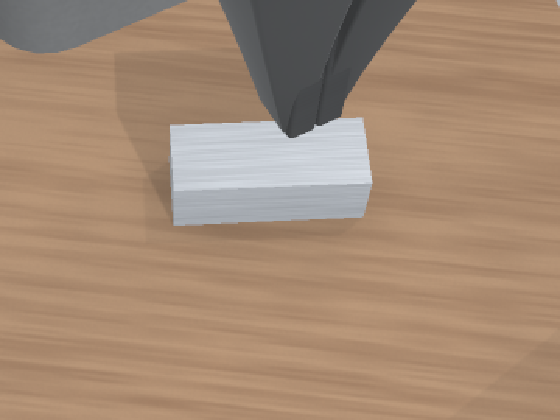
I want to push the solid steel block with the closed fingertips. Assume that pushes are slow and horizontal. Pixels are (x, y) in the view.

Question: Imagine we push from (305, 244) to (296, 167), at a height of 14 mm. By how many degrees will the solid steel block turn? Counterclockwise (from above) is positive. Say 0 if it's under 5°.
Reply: 28
